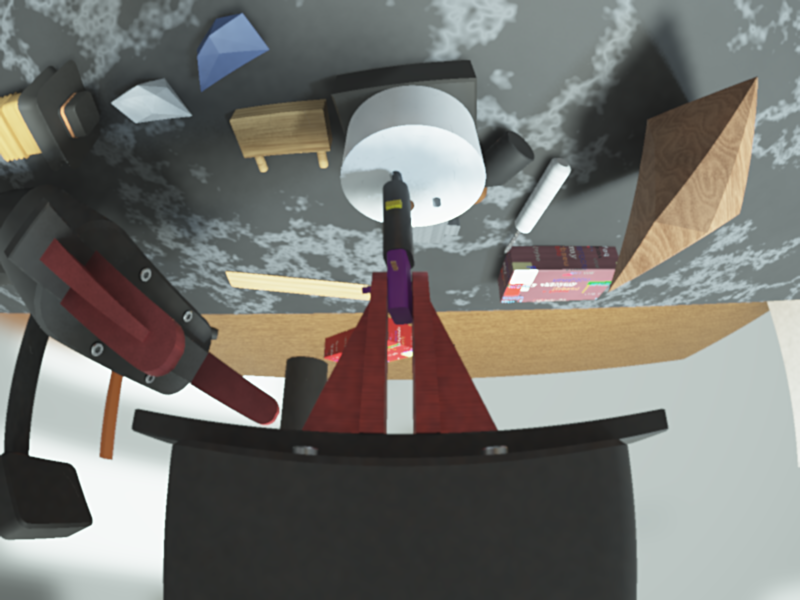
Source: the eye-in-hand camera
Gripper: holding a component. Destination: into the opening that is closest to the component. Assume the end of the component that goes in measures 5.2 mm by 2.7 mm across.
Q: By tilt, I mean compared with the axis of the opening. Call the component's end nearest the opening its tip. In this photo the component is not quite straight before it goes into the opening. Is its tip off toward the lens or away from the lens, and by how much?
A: Away from the lens, 3°
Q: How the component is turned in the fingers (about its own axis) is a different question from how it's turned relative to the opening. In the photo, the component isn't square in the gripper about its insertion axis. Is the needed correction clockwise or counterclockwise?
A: Clockwise
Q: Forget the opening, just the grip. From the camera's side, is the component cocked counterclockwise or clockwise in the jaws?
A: counterclockwise
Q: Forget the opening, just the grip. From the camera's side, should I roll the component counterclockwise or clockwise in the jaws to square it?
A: clockwise
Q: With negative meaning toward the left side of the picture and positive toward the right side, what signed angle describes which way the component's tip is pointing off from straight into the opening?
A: -2°
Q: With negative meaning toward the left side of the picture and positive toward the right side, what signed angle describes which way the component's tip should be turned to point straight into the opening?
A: +2°
